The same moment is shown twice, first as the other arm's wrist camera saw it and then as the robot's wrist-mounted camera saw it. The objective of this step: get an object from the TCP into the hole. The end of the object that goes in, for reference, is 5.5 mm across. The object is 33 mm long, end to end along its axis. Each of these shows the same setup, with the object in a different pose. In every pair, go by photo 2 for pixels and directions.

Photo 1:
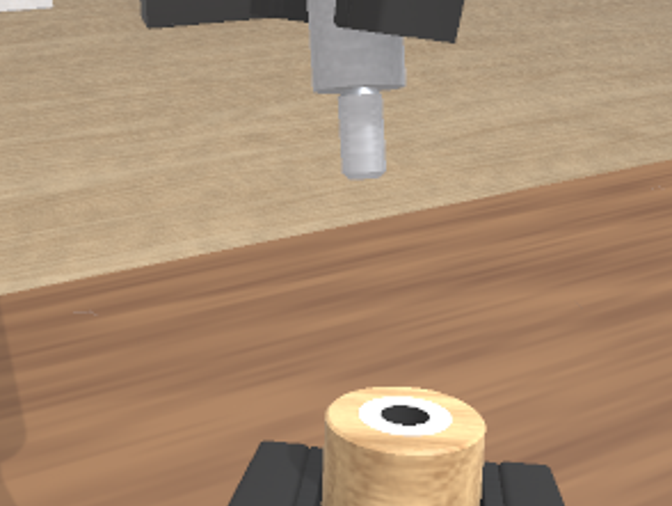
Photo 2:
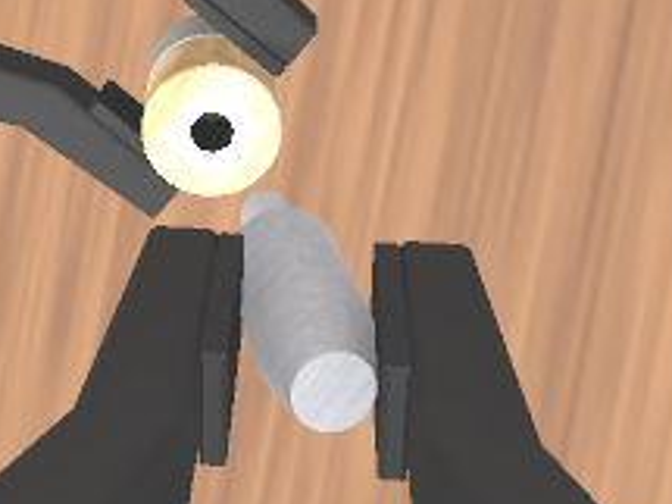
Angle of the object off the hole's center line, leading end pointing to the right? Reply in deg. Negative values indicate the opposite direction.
-7.1
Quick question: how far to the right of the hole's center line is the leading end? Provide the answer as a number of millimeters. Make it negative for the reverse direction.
5.7
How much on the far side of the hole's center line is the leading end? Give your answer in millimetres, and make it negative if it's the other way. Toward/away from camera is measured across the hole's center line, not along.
-3.6
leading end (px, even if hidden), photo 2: [263, 210]
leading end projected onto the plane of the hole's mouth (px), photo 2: [250, 105]
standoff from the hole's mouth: 29.5 mm

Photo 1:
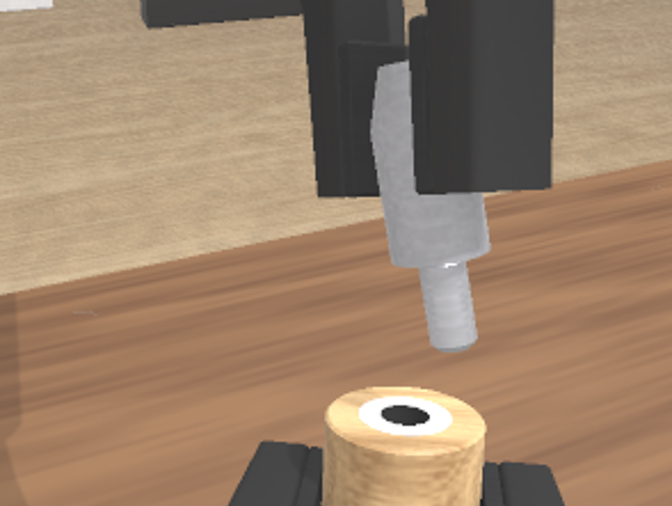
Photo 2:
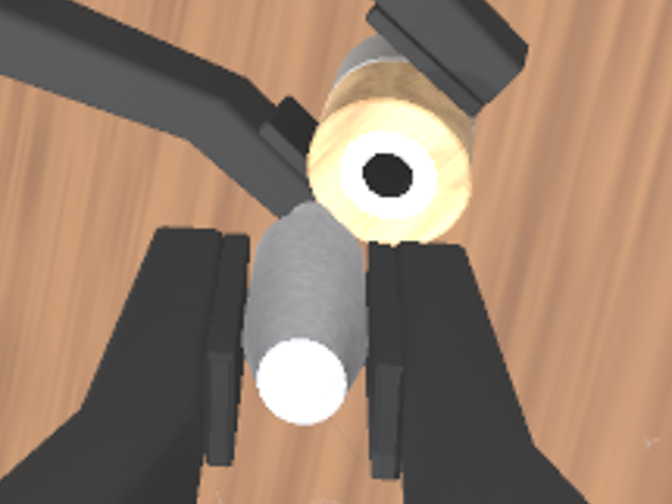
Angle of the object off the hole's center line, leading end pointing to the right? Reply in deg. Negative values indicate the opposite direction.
-6.1
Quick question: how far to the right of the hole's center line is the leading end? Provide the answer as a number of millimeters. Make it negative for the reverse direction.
-7.1
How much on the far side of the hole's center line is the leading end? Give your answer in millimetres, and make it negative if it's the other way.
2.5
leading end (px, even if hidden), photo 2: [312, 222]
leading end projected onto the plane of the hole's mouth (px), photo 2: [327, 174]
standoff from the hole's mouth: 11.0 mm

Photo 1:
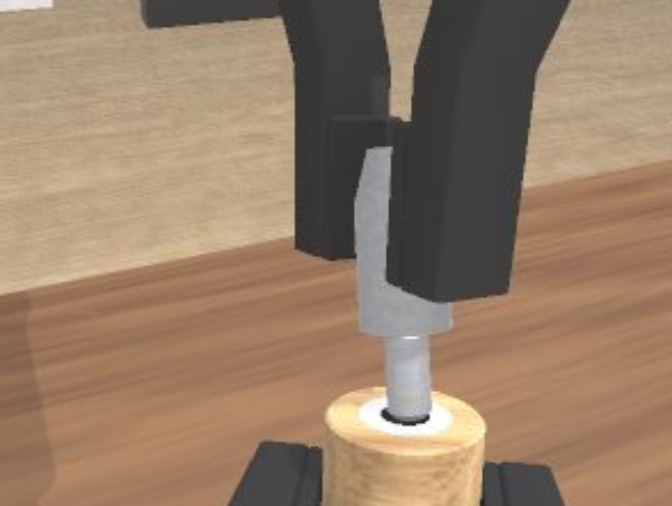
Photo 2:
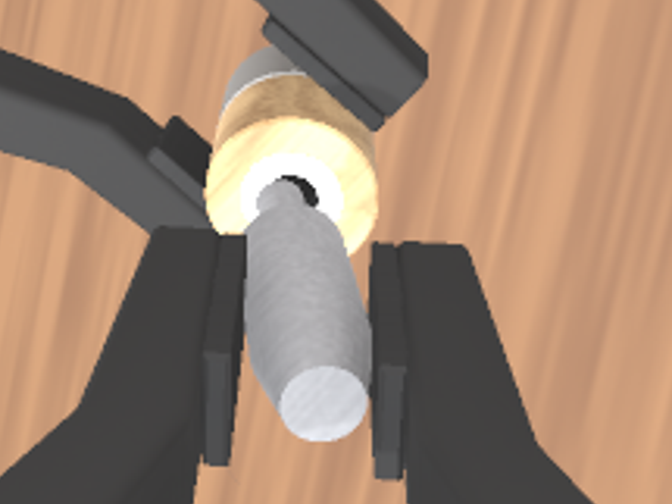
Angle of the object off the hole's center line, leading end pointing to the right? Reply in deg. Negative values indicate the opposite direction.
-9.0
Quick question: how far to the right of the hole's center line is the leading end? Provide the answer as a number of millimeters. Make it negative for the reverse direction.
-1.4
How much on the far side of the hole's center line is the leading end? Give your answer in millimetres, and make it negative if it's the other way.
-0.3
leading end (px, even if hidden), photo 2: [278, 198]
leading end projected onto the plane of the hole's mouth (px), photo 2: [279, 196]
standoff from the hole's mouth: 0.5 mm

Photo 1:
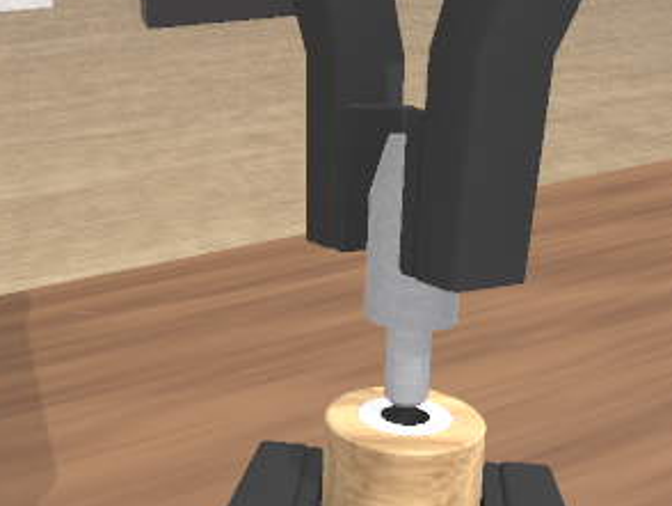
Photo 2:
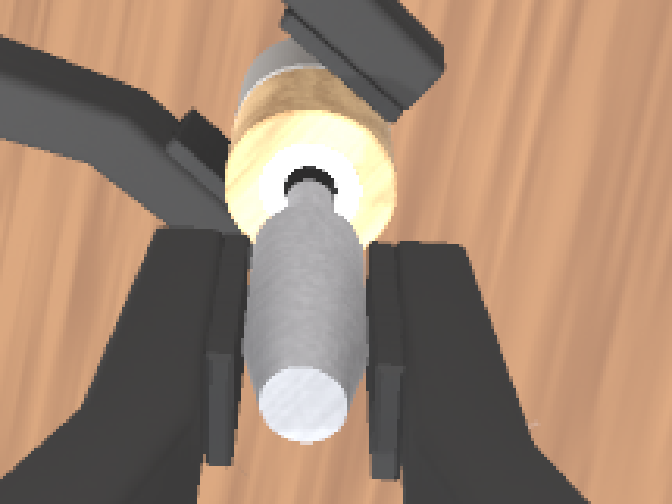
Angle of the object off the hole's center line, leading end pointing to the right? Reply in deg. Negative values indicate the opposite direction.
0.0
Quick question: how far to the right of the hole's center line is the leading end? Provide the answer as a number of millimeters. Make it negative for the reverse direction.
0.0
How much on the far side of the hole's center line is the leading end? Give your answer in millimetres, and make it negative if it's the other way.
0.0
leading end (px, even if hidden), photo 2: [309, 198]
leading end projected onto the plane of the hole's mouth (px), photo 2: [309, 190]
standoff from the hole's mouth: 1.8 mm

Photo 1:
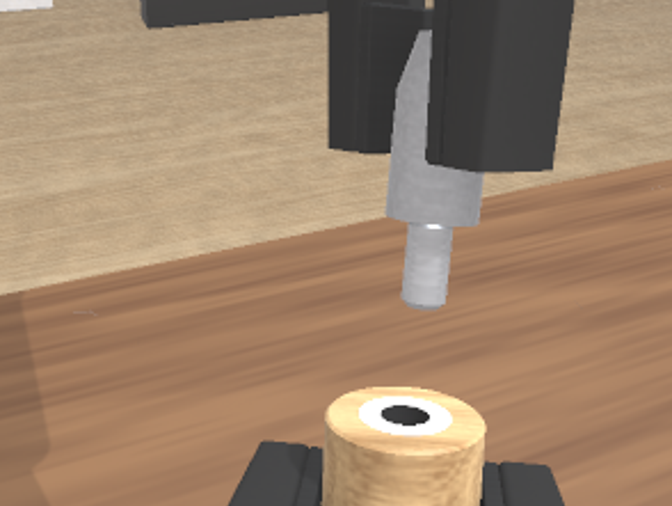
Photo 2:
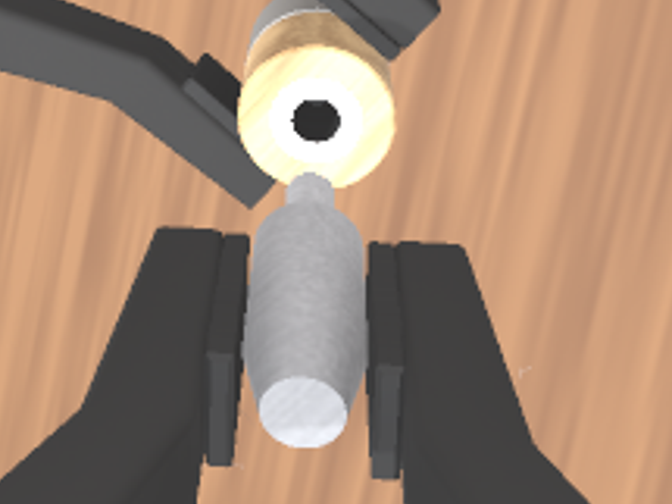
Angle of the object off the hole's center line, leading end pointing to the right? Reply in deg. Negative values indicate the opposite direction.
0.2
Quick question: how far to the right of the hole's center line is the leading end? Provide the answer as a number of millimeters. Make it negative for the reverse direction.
-0.4
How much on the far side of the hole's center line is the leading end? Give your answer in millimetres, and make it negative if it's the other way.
1.5
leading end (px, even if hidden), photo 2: [310, 189]
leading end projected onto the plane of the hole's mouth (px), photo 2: [312, 131]
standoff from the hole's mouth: 14.0 mm
